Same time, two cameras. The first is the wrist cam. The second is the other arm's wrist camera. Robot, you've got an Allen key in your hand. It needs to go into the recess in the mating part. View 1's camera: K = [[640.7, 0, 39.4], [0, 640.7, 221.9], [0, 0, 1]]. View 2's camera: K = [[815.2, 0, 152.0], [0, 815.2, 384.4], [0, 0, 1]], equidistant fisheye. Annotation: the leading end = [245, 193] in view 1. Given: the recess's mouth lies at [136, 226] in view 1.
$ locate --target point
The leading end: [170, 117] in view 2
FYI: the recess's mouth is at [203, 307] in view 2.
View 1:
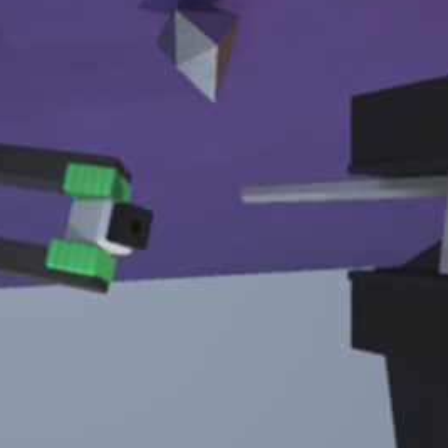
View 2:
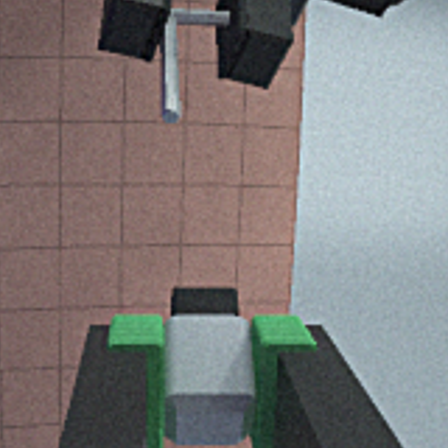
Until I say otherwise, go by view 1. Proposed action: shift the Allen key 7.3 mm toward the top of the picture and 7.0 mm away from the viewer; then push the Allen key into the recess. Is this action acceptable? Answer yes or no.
No. That move goes the wrong way. Twist the Allen key 3° clockwise, as seen from its rear end. Shift the Allen key 7.3 mm toward the bottom of the picture and 7.0 mm away from the viewer. Then guide it straight in.
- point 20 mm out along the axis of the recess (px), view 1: [192, 227]
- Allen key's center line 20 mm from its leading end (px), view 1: [335, 189]
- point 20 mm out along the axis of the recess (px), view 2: [198, 225]
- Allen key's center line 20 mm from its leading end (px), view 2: [169, 62]
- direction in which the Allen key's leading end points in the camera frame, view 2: [0.00, 0.82, -0.57]
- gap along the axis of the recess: 41.6 mm
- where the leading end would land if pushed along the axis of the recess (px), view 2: [174, 272]
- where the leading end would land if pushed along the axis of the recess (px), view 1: [115, 199]
